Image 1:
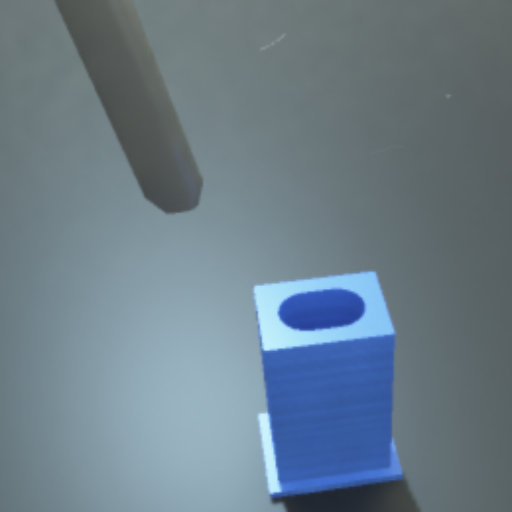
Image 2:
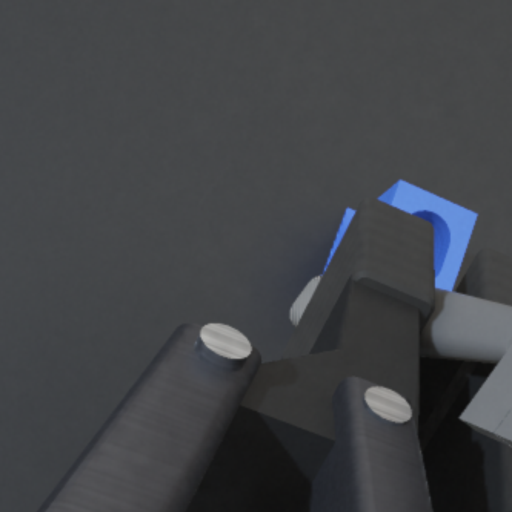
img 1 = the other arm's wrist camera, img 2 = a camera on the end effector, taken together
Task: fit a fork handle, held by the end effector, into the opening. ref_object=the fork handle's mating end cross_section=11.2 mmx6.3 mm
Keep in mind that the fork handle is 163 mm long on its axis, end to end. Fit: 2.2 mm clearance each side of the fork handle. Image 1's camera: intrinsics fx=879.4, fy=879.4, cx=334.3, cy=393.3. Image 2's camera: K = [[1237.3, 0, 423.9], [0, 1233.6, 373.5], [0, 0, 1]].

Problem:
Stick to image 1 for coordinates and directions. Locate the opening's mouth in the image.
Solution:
[321, 309]
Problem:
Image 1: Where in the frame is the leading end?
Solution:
[181, 206]
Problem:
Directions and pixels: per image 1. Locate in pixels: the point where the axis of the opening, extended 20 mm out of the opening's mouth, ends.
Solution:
[317, 214]
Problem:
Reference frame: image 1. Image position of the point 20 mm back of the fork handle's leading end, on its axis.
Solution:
[138, 106]
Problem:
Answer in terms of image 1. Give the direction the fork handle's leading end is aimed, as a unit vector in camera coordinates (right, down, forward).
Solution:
[0.22, 0.67, 0.71]
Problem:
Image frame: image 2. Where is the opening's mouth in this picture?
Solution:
[422, 247]
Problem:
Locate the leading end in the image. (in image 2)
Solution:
[311, 302]
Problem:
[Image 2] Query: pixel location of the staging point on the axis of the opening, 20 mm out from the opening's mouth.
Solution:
[456, 225]
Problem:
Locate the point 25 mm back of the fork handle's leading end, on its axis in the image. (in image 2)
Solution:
[334, 306]
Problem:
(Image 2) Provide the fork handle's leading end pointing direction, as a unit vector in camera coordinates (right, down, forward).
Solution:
[-0.24, -0.08, 0.97]
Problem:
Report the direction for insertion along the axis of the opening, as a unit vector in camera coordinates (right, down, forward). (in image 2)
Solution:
[-0.32, 0.10, 0.94]
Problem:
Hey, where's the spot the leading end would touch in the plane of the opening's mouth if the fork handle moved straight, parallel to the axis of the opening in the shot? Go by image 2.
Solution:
[297, 312]
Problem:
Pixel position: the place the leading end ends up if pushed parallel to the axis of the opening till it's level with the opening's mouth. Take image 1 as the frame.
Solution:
[190, 259]
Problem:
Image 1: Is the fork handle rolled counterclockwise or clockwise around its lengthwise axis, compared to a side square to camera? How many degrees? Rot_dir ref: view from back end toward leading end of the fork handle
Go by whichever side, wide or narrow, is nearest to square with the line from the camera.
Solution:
25° clockwise
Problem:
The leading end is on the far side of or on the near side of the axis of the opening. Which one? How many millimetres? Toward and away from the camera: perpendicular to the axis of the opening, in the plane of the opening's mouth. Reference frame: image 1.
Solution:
18.6 mm to the far side
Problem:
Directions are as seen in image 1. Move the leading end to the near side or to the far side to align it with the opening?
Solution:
near side
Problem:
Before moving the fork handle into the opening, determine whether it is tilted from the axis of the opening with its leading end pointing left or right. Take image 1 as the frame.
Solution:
right
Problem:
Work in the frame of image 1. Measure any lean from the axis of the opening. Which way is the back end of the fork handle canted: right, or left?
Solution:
It's canted left.
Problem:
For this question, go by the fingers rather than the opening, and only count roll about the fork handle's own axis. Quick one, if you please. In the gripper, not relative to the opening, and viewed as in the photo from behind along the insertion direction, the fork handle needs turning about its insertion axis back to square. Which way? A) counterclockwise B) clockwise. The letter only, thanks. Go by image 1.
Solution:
A
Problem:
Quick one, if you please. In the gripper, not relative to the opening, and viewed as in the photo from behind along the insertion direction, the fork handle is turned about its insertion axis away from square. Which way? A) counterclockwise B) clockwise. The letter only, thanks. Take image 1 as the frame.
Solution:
B
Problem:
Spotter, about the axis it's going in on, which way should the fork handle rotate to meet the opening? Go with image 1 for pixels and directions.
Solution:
Counterclockwise
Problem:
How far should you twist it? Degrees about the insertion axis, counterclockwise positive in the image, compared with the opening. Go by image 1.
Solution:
+15
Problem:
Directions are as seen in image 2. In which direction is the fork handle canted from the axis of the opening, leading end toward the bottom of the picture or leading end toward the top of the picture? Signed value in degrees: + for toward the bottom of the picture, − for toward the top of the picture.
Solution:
-11
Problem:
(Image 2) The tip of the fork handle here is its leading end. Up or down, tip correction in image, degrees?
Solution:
Down 11°
